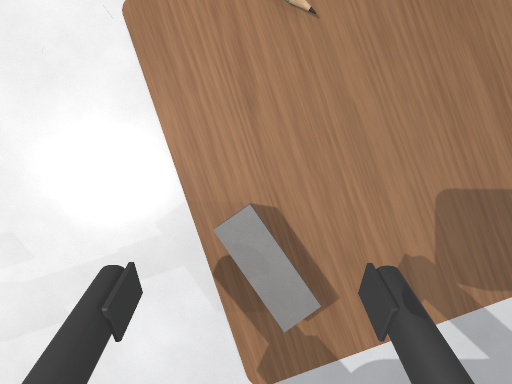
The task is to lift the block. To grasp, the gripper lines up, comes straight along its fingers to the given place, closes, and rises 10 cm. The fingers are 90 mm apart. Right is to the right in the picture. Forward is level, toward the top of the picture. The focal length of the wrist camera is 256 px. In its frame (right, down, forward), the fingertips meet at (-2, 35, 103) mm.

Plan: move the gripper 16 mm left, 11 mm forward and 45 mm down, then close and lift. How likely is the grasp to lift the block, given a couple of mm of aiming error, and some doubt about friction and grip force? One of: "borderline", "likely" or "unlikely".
borderline
